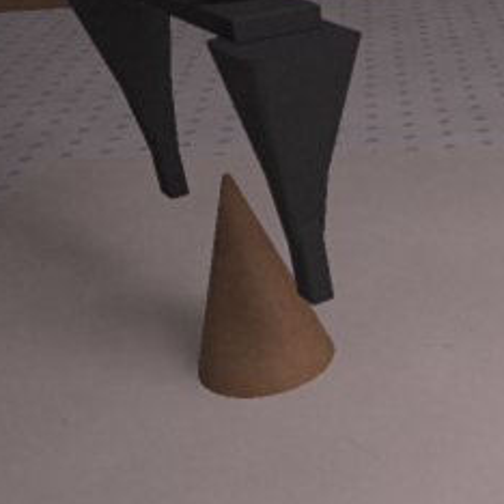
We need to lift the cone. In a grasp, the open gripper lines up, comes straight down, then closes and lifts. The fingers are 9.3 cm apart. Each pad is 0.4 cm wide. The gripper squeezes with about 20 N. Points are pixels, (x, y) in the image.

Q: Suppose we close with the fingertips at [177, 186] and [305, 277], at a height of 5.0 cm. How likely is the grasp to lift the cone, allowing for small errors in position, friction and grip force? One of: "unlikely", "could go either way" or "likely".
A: likely
